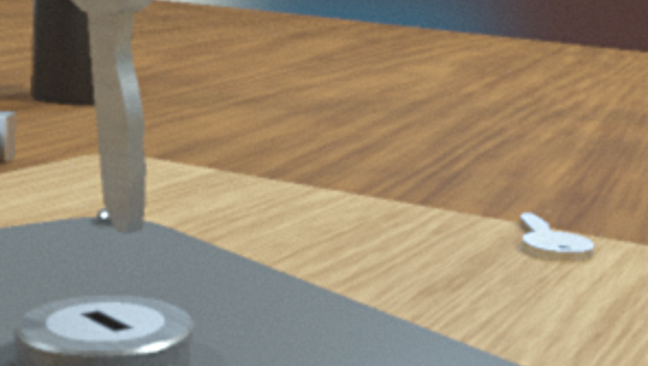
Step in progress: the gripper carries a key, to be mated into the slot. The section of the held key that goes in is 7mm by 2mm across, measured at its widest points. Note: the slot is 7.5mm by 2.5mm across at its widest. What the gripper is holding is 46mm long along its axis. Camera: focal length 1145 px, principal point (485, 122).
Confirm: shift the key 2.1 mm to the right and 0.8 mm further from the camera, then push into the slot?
Not yet. That move goes the wrong way. Swing the key's tail end 6° to the right, pivoting on its bottom. Move the key 2.1 mm to the left and 0.8 mm further from the camera. Then slide it straight in.
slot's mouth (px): (106, 321)
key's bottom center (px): (129, 230)
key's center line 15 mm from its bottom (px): (119, 100)
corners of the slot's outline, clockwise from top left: (78, 314), (98, 310), (134, 328), (114, 332)
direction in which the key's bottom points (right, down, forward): [0.02, 0.99, 0.16]
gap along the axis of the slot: 11.1 mm
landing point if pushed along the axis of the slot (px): (125, 323)
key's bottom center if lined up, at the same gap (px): (109, 228)
